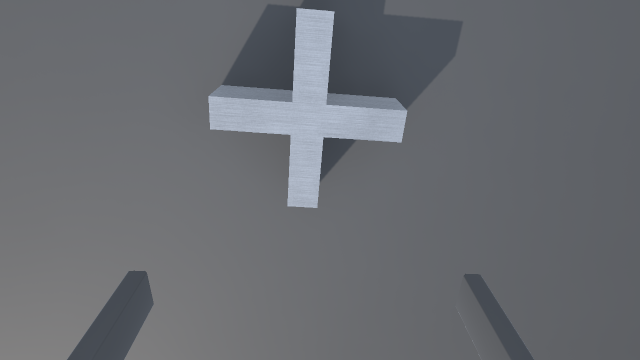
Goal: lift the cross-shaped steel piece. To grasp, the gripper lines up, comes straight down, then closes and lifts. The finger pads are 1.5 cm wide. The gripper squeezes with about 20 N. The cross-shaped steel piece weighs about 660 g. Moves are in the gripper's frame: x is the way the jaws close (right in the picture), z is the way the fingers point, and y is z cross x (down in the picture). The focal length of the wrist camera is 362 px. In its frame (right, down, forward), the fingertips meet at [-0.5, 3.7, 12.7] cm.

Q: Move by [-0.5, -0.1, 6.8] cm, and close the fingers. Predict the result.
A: The fingers miss it, and close on air.

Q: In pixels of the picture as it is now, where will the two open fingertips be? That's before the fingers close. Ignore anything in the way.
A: [194, 192] and [401, 196]

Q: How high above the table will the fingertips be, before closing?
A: 3.8 cm
